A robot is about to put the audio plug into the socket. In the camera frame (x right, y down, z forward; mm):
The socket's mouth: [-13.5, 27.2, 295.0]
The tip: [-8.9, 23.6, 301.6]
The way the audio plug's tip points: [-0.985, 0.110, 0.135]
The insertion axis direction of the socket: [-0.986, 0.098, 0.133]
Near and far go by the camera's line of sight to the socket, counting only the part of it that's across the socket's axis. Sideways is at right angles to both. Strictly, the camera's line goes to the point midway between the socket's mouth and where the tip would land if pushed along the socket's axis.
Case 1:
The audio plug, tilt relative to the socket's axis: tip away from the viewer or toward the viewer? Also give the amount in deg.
0 degrees
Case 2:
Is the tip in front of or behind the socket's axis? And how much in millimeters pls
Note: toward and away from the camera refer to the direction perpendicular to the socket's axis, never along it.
7.0 mm behind
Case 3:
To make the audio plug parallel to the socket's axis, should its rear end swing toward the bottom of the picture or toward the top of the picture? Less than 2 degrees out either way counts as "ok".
ok
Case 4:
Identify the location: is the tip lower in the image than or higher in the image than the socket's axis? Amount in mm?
3.7 mm higher
